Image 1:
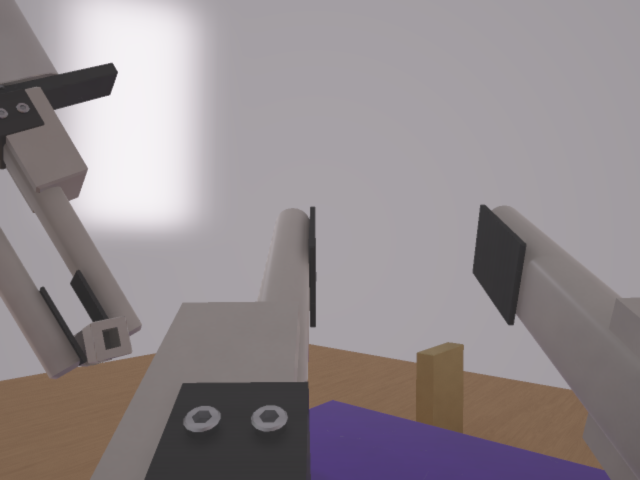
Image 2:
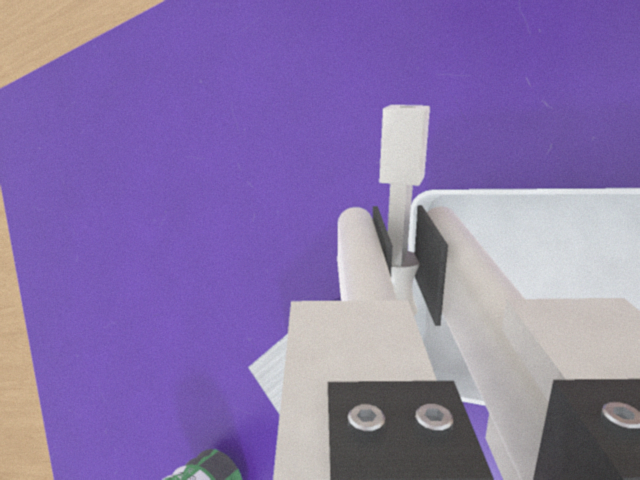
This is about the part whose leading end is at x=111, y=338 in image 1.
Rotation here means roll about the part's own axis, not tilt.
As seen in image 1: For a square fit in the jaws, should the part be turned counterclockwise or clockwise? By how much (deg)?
18 degrees counterclockwise
